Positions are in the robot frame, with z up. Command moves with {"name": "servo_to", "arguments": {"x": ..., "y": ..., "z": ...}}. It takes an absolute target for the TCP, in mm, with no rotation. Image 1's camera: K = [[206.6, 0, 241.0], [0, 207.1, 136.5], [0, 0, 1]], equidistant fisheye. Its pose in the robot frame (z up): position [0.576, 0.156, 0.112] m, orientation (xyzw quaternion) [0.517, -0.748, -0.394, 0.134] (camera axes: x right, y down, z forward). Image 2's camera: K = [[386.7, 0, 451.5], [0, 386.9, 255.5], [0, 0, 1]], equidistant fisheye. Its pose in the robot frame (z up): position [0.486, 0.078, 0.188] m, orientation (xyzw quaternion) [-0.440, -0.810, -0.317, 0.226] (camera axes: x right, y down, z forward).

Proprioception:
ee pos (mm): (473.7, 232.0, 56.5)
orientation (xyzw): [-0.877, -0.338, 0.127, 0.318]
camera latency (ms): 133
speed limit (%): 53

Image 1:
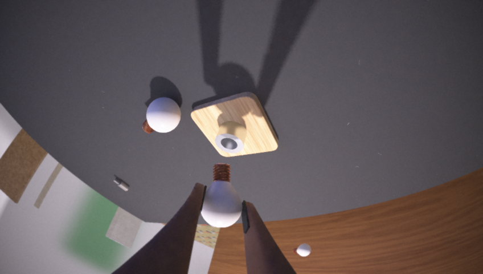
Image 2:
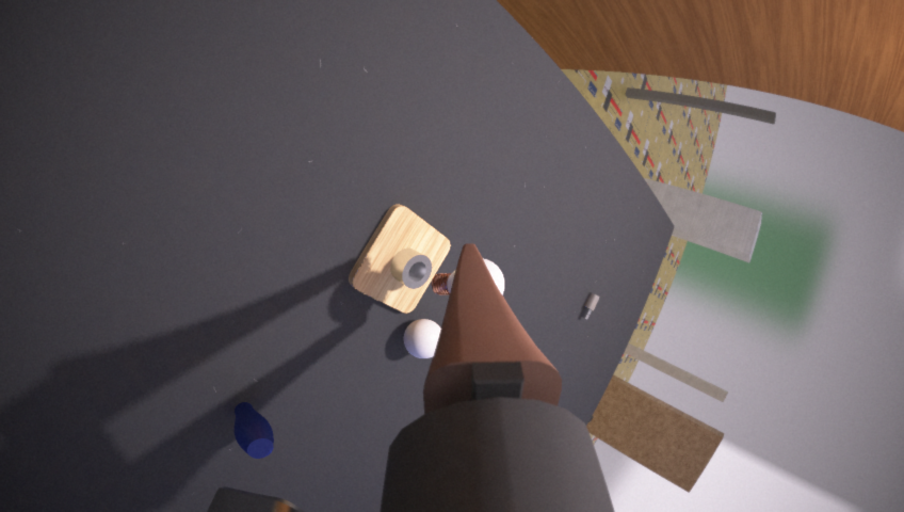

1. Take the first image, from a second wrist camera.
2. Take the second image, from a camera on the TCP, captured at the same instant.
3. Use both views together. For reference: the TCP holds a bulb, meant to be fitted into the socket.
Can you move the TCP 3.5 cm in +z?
{"name": "servo_to", "arguments": {"x": 473.7, "y": 232.0, "z": 91.5}}

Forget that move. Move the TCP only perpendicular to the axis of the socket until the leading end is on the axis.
{"name": "servo_to", "arguments": {"x": 473.8, "y": 231.9, "z": 56.5}}

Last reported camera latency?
133 ms
